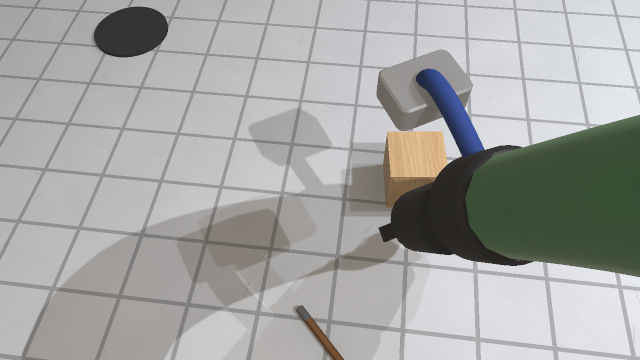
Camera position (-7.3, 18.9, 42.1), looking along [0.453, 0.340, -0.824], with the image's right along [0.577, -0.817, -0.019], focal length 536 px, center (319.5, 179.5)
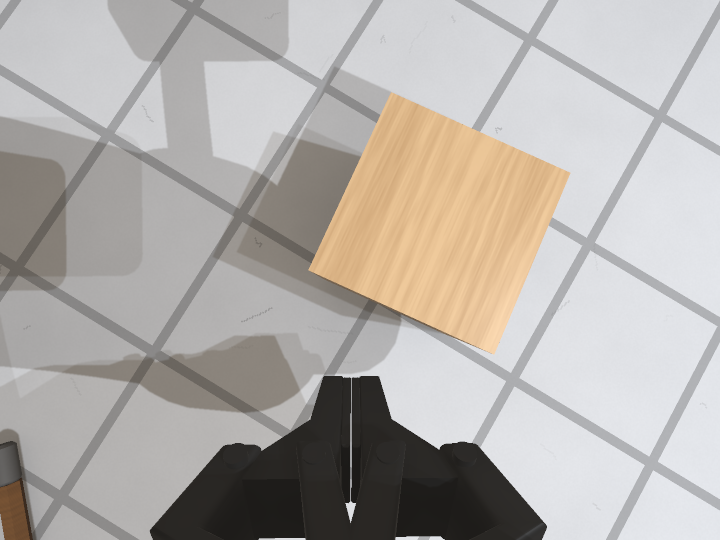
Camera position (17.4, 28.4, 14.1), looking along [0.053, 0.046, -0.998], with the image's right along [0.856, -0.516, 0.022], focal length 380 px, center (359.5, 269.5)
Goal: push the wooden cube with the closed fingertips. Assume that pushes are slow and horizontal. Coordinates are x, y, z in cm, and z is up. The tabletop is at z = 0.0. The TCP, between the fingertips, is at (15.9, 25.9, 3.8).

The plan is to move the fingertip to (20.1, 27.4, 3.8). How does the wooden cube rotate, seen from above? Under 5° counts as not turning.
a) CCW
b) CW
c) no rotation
a

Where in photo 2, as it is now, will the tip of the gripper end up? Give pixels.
(453, 275)

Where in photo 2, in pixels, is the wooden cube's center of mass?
(422, 236)

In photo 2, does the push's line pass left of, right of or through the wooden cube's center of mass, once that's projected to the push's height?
Right of it
